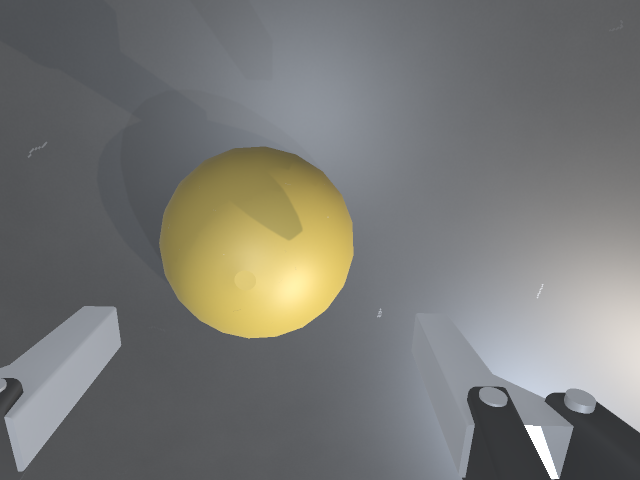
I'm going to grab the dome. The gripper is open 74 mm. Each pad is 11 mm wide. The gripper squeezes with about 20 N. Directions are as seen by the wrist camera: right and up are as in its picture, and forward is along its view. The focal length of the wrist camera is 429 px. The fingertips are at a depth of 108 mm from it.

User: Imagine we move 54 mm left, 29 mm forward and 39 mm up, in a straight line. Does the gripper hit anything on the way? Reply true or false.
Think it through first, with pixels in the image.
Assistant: Path of the gripper's tip: (267, 330) to (108, 187)
Height above the table: 58 mm to 18 mm
After 47 mm, a finger hits the dome at (281, 250).
Answer: true

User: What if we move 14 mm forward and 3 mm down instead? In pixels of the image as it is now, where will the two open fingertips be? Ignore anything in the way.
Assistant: (141, 326) and (403, 332)

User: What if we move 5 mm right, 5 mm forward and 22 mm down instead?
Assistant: (147, 407) and (428, 412)

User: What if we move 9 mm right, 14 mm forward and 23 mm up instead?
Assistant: (172, 233) and (432, 240)

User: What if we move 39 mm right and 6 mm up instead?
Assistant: (272, 302) and (565, 308)

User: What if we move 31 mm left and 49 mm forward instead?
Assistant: (96, 299) and (298, 304)

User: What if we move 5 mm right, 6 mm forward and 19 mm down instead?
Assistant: (147, 394) and (427, 399)

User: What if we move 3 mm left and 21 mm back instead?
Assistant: (55, 348) and (422, 355)
